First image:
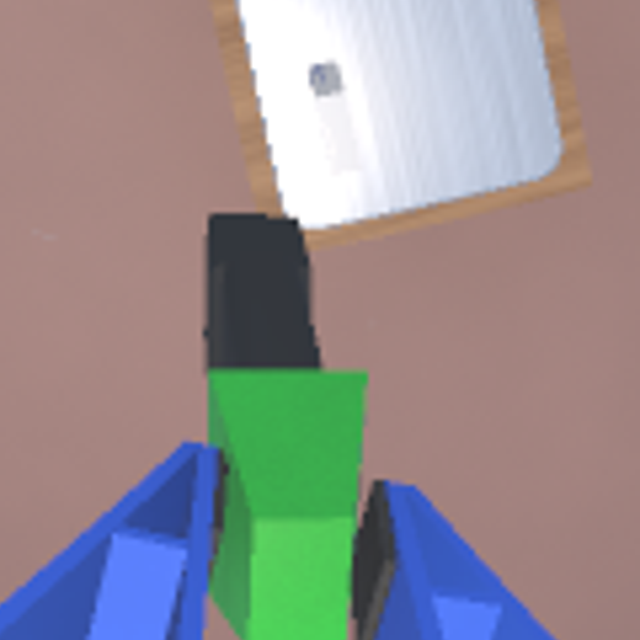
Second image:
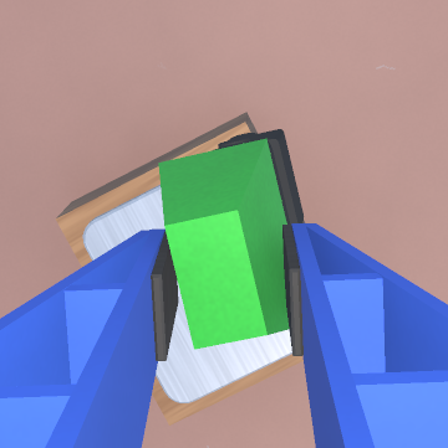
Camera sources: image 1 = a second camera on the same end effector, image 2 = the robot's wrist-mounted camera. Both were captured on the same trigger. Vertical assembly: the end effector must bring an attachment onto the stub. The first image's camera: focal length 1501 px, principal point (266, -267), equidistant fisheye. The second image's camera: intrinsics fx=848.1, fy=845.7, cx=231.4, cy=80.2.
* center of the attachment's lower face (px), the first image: (251, 278)
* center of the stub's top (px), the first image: (337, 134)
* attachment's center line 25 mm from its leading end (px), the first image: (261, 348)
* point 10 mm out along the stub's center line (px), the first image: (341, 149)
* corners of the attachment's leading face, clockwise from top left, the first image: (207, 213), (299, 214), (293, 341), (203, 341)
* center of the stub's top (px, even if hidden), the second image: (234, 273)
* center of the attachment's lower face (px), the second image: (264, 180)
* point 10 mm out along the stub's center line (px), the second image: (233, 288)
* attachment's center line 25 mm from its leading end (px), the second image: (254, 199)
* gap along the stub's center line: 6.3 mm
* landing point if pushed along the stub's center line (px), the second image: (264, 174)
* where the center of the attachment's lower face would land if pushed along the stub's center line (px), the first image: (251, 266)

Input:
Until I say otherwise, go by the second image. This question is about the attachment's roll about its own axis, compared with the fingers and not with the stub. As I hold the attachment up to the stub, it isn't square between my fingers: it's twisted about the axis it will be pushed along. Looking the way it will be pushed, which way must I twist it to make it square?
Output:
Clockwise

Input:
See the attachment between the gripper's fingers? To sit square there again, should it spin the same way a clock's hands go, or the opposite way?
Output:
It should spin the same way as a clock's hands, by 11°.

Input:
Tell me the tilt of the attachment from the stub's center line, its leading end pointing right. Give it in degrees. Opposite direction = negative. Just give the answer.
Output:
+5

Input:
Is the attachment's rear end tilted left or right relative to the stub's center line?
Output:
left

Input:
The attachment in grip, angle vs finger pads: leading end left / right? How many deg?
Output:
6° right

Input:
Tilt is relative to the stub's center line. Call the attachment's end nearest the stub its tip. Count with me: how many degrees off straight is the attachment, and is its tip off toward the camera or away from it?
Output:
3 degrees, away from the camera.

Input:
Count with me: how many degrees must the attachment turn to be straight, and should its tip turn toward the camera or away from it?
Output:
3 degrees, toward the camera.

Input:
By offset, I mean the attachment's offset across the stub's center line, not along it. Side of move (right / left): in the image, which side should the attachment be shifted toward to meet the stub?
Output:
Left

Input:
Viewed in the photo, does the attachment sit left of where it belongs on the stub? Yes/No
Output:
No

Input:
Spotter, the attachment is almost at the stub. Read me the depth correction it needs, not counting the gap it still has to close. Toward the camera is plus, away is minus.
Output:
-24.7 mm

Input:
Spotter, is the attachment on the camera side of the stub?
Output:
Yes

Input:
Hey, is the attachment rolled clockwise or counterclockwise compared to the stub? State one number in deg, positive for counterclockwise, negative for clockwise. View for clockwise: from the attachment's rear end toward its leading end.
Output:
-14

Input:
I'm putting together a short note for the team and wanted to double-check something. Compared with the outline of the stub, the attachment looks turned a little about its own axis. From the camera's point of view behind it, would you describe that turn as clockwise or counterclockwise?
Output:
Clockwise

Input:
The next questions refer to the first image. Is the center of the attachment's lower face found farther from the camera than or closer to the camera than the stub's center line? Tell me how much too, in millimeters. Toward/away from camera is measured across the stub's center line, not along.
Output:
20.2 mm farther

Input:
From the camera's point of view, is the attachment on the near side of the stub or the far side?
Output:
The far side.

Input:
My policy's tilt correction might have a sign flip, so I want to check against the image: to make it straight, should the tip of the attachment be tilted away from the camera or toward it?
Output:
The tip should be tilted away from the camera.

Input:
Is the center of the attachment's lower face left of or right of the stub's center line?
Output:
left
